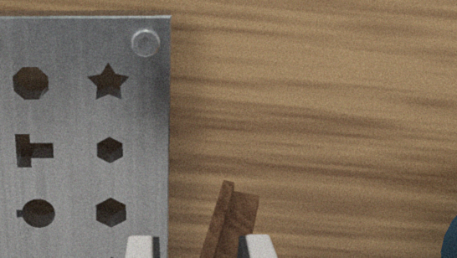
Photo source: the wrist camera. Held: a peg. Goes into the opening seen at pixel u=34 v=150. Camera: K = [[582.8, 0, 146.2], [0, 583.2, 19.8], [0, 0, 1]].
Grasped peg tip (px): (241, 196)
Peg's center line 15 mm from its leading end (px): (226, 250)
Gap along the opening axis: 1.3 cm
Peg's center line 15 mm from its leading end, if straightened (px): (255, 243)
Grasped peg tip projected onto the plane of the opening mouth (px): (231, 162)

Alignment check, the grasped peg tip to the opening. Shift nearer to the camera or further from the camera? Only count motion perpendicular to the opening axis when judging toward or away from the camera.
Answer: Nearer

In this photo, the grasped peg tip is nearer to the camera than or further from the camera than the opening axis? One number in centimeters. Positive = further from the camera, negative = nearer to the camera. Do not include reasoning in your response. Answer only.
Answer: +0.3

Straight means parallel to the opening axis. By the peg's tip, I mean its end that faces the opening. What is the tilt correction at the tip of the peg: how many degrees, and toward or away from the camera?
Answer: 10° away from the camera

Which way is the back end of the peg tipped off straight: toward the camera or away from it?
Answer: The back end is tipped away from the camera.

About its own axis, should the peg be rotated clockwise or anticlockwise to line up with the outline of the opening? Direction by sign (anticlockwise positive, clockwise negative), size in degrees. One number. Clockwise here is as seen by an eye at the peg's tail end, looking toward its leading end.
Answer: 0
